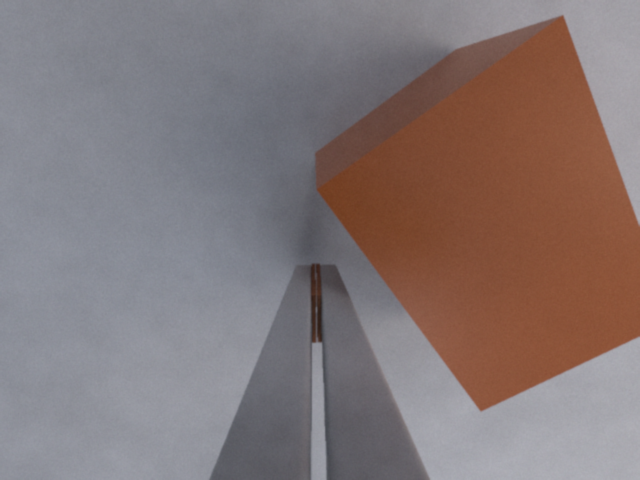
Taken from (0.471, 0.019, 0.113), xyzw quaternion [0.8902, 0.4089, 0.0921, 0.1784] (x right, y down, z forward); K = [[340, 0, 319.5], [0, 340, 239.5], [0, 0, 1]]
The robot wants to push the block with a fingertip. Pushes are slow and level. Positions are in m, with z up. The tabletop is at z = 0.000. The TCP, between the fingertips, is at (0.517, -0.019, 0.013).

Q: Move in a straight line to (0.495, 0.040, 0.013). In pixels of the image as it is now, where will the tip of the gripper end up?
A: (426, 114)

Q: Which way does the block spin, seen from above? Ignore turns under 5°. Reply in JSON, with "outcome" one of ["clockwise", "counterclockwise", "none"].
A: {"outcome": "clockwise"}

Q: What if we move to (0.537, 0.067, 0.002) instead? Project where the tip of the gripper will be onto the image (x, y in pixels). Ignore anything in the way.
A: (555, 156)
